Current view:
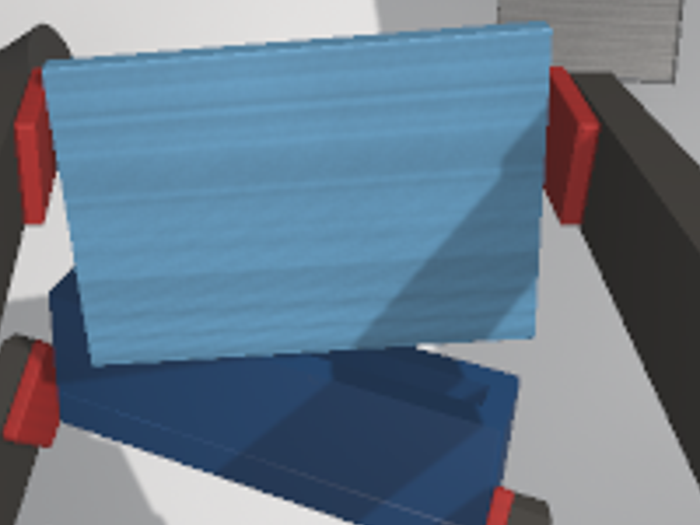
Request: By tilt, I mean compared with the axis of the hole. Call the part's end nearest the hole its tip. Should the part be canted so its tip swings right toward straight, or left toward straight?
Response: Left
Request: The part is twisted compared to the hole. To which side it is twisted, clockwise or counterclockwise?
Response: Counterclockwise
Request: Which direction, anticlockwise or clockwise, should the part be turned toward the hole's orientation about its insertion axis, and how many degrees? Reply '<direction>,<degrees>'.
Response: clockwise,24
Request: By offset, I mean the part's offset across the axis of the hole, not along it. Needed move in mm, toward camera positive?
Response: -5.2 mm
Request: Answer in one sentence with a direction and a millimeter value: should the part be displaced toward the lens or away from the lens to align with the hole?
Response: It should be displaced 5.2 mm away from the lens.
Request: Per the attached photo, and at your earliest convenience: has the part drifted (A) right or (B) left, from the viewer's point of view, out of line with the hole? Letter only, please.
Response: A
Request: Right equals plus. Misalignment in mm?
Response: 5.1 mm
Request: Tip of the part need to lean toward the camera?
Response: No
